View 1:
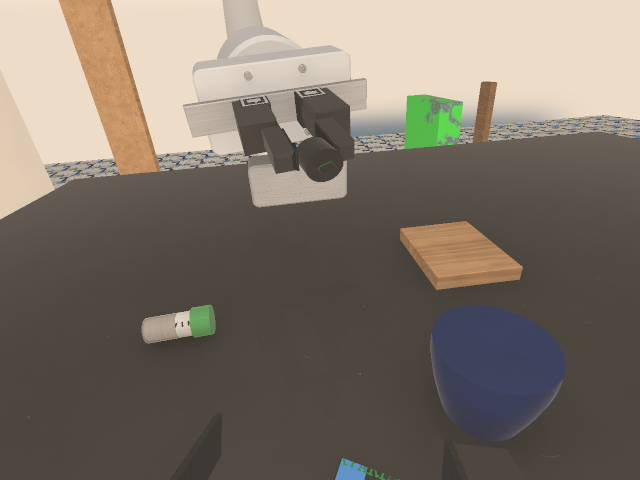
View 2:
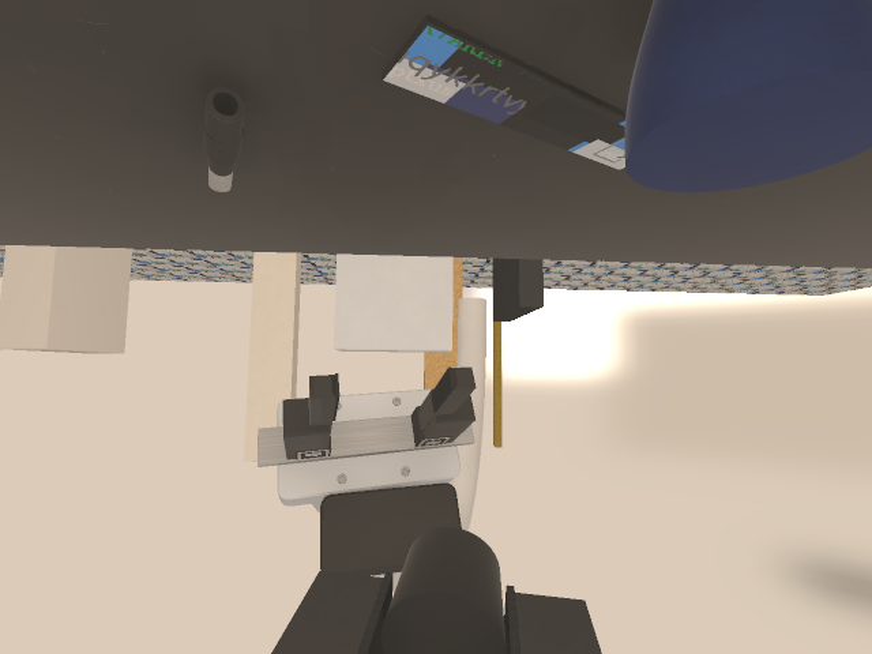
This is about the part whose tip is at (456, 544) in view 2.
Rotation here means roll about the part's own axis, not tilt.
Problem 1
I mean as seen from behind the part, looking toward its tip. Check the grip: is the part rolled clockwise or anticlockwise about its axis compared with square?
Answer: clockwise

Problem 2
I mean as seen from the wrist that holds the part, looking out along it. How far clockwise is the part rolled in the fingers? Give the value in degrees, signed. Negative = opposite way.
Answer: 12
